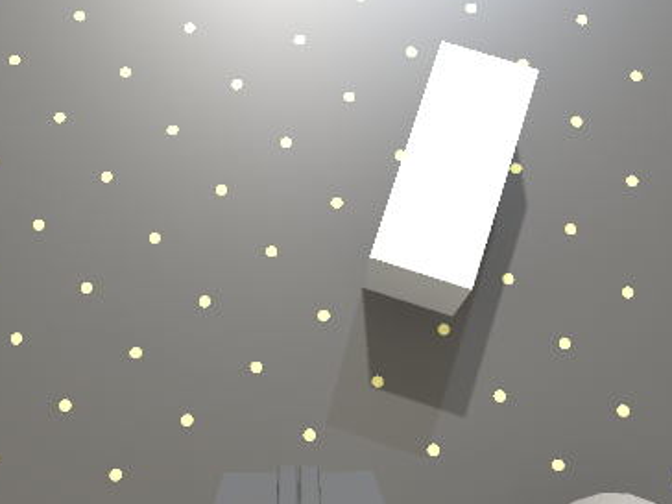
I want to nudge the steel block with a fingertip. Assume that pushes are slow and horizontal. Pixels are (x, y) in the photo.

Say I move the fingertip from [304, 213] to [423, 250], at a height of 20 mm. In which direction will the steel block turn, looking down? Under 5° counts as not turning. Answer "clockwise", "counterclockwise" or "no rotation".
counterclockwise
